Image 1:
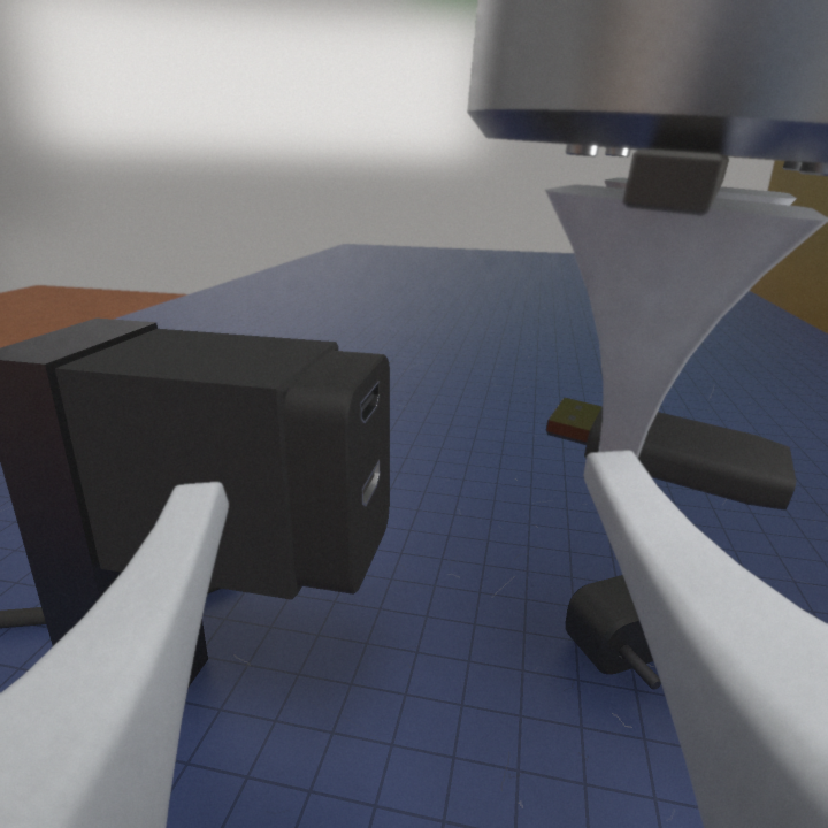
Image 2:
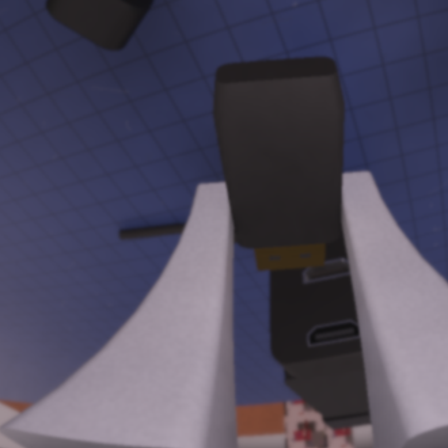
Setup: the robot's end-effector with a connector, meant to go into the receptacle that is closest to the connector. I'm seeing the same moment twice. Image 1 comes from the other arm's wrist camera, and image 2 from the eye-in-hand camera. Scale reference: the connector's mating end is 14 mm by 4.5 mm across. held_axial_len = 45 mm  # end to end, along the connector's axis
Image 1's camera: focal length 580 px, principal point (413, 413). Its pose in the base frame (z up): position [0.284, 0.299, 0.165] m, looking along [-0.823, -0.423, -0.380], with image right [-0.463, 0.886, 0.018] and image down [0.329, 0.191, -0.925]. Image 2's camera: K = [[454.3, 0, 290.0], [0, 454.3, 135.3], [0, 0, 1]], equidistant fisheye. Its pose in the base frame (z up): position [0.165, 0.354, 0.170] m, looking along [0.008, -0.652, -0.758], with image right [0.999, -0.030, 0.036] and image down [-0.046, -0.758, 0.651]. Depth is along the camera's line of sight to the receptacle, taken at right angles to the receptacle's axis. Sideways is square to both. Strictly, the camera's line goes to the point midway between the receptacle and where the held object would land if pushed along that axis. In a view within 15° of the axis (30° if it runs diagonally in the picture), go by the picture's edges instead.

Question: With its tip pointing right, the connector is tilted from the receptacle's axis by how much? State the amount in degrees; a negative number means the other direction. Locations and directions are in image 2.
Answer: -15.3
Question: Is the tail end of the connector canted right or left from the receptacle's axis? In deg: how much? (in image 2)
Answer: 15.3° right
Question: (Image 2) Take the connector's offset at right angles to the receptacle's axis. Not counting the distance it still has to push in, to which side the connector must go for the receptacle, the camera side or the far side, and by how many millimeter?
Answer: To the far side, 1 mm.
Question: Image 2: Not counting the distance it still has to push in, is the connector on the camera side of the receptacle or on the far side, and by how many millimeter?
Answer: On the camera side, 1 mm.
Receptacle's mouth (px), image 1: (370, 403)
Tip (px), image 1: (554, 417)
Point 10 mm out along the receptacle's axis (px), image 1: (412, 407)
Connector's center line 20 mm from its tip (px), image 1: (648, 441)
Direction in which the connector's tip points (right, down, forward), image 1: [-0.89, -0.25, 0.38]
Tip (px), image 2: (290, 260)
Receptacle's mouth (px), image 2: (333, 332)
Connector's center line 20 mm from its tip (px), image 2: (285, 193)
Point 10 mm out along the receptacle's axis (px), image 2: (325, 318)
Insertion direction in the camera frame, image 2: [0.30, 0.72, 0.63]
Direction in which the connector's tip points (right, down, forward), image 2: [0.05, 0.80, 0.60]
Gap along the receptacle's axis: 42 mm
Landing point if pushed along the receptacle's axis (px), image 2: (335, 335)
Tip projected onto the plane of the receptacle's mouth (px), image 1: (369, 399)
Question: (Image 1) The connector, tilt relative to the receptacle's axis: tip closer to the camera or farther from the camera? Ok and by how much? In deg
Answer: 12.3° farther
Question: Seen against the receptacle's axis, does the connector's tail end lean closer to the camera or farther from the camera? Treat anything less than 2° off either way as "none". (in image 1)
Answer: Closer
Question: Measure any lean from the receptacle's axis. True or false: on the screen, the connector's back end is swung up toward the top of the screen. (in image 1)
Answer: False
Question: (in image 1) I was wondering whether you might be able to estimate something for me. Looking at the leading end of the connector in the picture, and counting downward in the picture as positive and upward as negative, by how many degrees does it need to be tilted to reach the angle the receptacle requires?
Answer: +9.3°
